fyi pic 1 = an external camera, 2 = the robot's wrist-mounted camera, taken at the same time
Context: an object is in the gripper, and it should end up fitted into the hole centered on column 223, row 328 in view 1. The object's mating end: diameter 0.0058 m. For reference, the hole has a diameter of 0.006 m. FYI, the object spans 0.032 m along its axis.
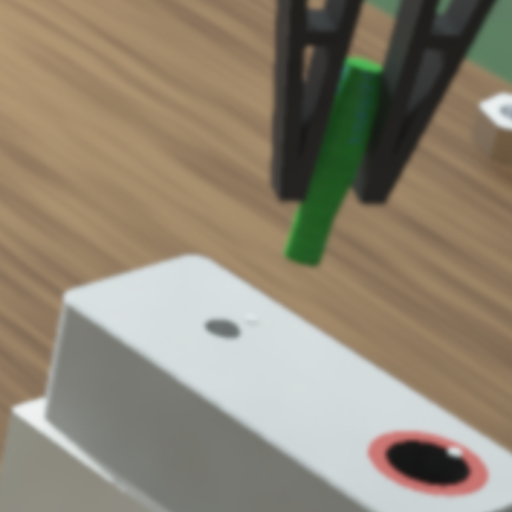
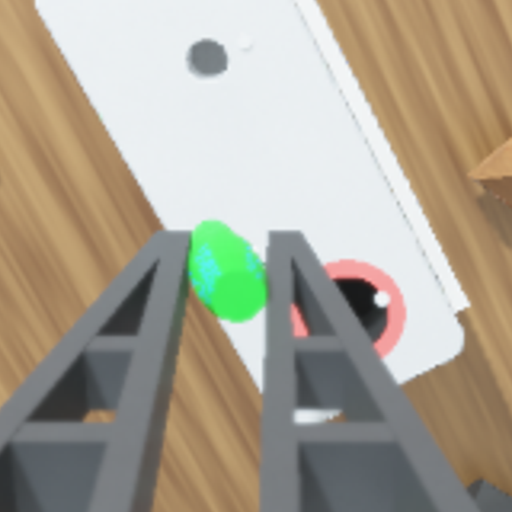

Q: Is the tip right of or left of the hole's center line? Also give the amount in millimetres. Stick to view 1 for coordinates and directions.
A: Right, 9.3 mm

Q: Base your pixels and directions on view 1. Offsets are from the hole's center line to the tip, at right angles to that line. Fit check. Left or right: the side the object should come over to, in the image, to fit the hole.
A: Left

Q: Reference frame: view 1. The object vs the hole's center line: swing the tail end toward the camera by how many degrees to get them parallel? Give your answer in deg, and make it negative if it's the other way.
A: 9.5

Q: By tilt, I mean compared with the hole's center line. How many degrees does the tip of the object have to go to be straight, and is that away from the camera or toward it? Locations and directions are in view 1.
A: 9.5°, away from the camera

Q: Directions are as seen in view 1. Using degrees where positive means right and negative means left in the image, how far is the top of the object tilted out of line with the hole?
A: 4.6°

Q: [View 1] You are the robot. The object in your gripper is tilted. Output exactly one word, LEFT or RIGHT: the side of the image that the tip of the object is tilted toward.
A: LEFT

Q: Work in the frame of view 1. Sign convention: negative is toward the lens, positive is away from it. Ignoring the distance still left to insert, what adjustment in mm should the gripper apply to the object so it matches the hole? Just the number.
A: 17.2

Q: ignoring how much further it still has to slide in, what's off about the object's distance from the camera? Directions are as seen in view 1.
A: it's too close
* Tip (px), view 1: (301, 259)
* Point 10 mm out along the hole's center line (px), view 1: (235, 275)
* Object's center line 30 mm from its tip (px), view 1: (359, 78)
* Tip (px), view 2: (212, 241)
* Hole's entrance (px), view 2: (207, 61)
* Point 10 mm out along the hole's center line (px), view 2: (202, 70)
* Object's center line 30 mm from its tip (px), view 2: (236, 291)
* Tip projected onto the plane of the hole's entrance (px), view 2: (221, 194)
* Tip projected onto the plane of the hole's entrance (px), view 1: (270, 393)
